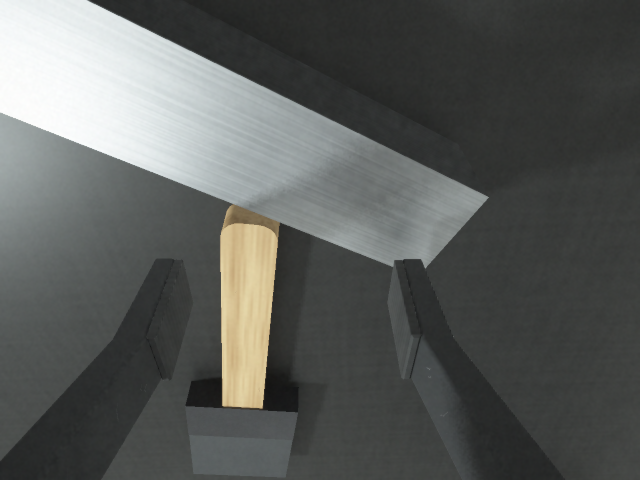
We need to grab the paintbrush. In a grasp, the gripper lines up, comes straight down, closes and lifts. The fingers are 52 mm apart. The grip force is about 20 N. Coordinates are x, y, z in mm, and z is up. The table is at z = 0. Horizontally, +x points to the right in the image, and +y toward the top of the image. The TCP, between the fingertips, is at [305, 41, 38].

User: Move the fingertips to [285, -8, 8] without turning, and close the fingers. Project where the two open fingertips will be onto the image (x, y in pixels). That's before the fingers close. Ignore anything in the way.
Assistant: [177, 318] and [314, 318]

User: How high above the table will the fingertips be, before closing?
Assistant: 8 mm

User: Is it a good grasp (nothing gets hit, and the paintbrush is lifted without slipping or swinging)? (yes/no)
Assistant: yes
